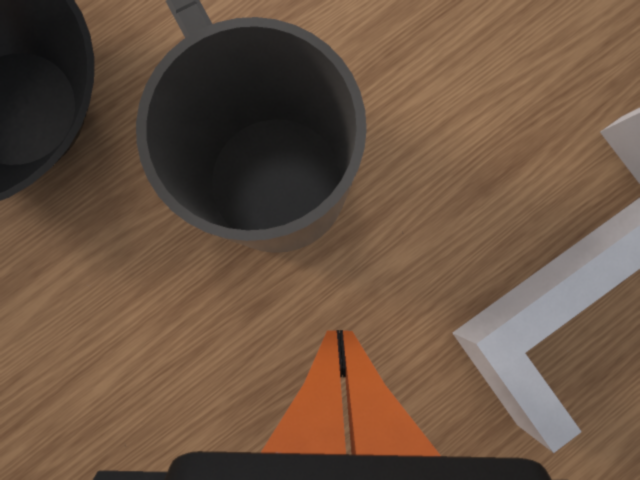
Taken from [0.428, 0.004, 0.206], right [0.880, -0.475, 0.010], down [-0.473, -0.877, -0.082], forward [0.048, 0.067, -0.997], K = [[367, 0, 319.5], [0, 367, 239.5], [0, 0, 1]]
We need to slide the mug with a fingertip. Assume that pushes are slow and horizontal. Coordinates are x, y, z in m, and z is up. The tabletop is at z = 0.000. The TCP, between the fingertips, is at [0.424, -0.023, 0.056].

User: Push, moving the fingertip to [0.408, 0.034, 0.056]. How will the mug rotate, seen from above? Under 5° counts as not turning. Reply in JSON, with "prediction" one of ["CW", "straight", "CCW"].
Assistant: {"prediction": "CW"}
